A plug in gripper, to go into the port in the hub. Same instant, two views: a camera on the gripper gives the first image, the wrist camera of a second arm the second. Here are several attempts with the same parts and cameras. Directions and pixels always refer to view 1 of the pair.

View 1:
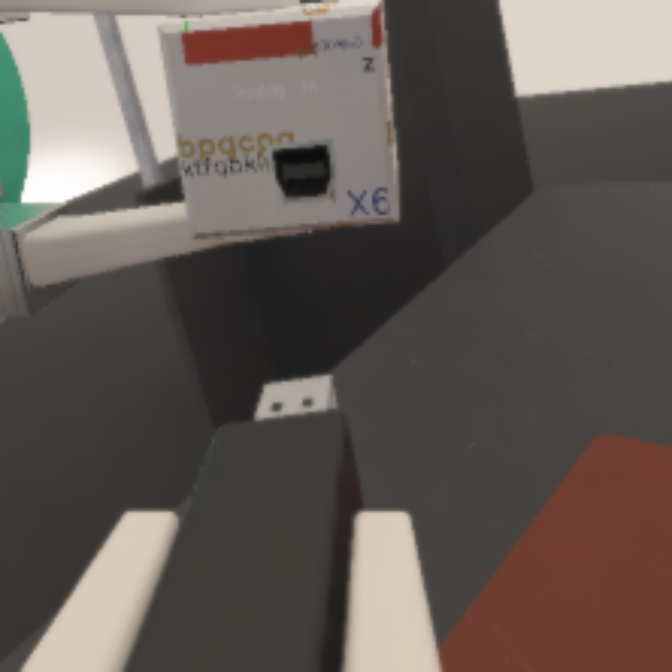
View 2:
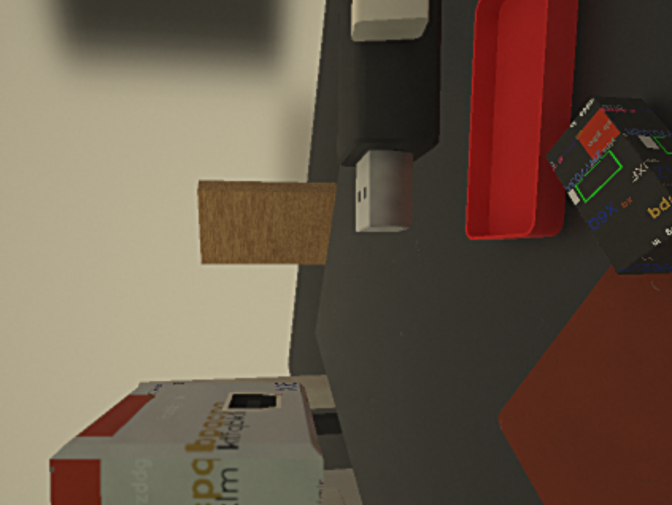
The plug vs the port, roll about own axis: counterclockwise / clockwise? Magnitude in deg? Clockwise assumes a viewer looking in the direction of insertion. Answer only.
Counterclockwise, 4°

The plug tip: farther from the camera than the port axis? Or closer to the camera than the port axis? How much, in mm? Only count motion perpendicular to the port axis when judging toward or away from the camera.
Farther, 20 mm

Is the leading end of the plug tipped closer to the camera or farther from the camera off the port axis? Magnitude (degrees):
0°

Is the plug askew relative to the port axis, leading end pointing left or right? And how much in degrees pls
0°
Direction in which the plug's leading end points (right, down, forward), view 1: [0.00, -0.23, 0.97]
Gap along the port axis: 29 mm

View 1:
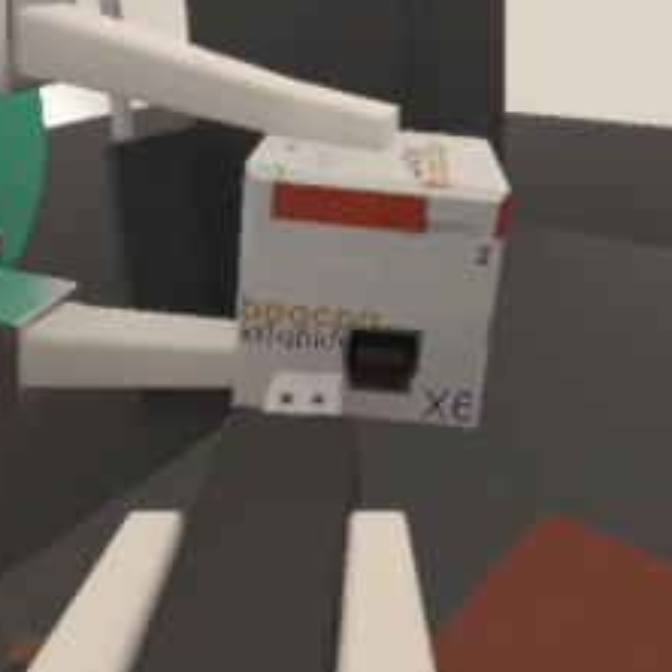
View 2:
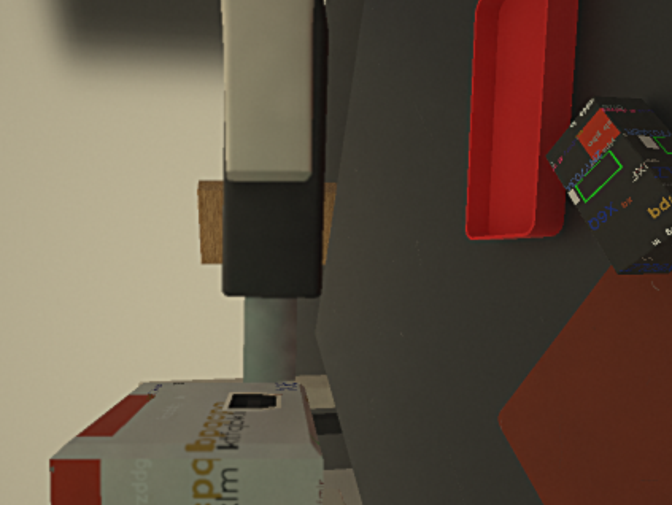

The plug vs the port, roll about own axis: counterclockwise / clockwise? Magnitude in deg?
Counterclockwise, 4°

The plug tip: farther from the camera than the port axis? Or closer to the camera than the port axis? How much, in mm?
Farther, 3 mm

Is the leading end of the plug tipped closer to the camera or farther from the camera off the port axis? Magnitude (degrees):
Closer, 1°

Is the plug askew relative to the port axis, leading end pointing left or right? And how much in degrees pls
Right, 1°
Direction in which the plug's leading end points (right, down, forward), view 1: [0.02, -0.26, 0.97]
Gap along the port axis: 6 mm
